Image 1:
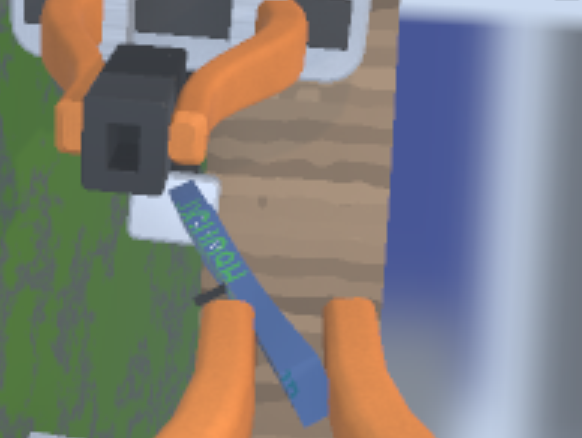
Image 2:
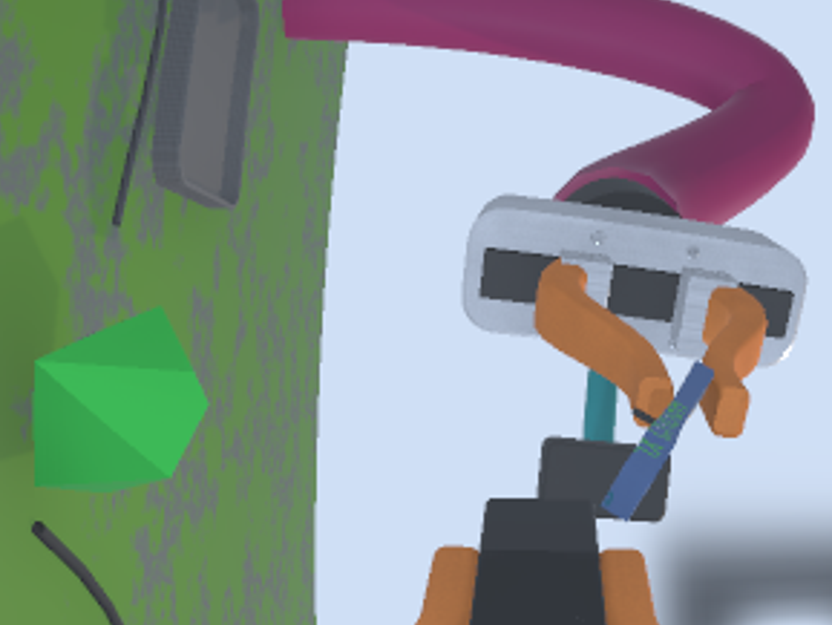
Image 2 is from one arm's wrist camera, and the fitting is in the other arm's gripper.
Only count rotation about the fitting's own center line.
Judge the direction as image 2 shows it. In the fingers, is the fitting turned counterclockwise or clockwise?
clockwise
